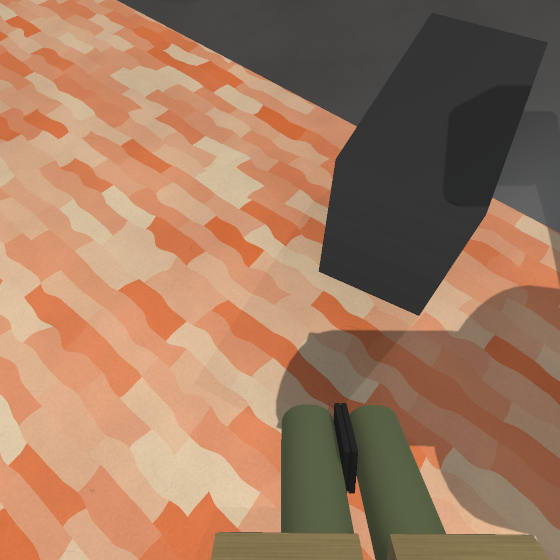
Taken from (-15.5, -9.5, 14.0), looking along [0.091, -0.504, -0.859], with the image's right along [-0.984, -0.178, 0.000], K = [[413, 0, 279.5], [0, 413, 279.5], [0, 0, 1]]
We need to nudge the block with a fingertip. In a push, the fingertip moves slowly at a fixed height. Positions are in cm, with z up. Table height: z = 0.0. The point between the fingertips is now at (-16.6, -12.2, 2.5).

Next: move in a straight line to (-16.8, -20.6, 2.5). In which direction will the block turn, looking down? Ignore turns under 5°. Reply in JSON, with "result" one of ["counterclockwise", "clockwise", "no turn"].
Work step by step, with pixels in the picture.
The push goes from (339, 421) to (366, 191).
In the picture, it goes mostly up.
The center of mass is at (425, 164). Projected to the push's height, it's at (421, 174).
The push's line passes left of the center of mass.
Pushing up, left of the center of mass, turns it clockwise.
Answer: {"result": "clockwise"}
